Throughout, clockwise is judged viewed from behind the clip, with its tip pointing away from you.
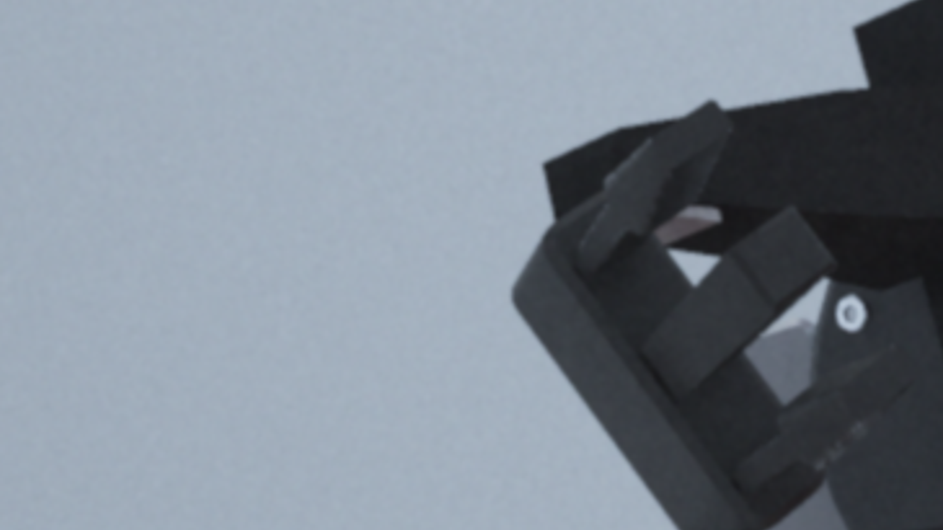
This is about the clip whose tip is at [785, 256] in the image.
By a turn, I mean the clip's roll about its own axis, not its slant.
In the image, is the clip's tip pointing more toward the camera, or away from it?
Toward
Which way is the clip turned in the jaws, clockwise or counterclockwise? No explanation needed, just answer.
Clockwise
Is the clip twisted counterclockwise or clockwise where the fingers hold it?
Clockwise
